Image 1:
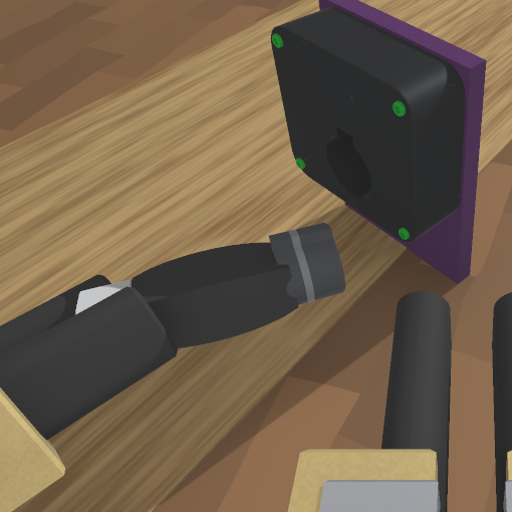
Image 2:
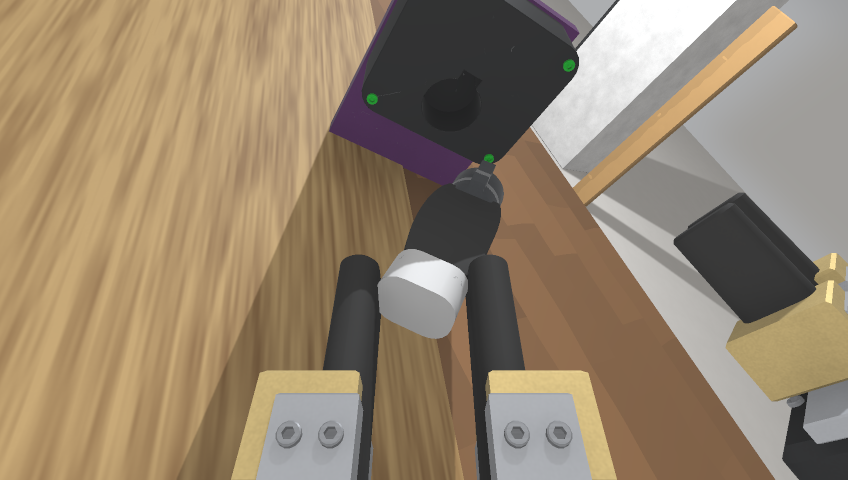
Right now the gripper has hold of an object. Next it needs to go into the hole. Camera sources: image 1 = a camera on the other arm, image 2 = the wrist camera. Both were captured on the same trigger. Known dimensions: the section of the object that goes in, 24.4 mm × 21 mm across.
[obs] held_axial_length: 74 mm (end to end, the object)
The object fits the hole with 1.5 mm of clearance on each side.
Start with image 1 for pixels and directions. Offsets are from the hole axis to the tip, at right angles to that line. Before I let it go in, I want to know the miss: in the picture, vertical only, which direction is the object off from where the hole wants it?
Down
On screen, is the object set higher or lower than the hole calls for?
lower
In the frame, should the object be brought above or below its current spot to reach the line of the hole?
Above
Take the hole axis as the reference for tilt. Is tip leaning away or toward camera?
toward
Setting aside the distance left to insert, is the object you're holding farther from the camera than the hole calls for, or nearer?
Nearer
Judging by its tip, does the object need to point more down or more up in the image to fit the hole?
up
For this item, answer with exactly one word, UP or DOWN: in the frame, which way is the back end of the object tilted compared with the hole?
UP
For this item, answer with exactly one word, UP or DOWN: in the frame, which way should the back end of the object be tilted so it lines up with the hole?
DOWN
